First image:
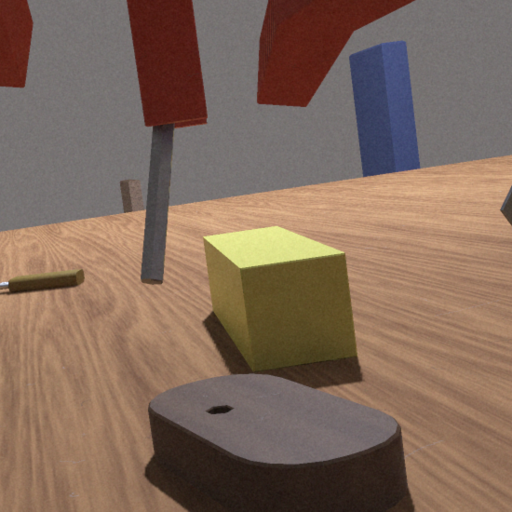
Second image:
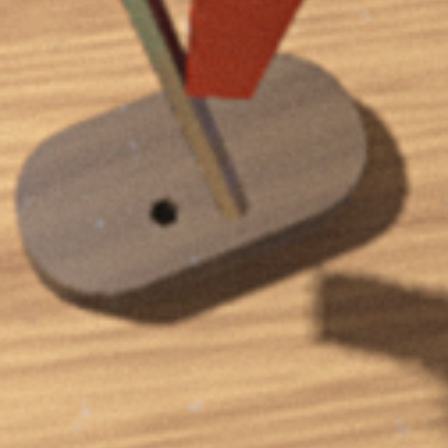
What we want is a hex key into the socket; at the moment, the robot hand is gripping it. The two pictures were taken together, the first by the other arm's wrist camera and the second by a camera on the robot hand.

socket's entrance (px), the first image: (219, 409)
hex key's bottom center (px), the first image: (151, 282)
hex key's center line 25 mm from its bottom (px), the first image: (162, 138)
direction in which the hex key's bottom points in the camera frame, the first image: [-0.07, 0.97, -0.25]
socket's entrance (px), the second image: (165, 212)
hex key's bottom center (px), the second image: (234, 209)
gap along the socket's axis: 25 mm
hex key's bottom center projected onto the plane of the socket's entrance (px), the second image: (214, 268)
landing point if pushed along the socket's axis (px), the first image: (172, 429)
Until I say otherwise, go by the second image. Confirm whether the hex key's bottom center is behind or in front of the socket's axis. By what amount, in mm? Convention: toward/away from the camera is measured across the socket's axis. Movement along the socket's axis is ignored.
in front, 6 mm
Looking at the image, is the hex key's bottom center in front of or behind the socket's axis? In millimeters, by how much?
in front, 6 mm
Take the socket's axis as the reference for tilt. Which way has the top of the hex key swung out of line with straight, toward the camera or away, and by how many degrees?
Away from the camera, 7.4°
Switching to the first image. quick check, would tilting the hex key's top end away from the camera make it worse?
yes
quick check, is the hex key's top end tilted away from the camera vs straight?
yes
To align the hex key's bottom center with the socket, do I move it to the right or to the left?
right
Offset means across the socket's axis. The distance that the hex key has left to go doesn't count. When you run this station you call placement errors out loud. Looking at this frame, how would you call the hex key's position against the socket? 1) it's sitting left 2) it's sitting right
1
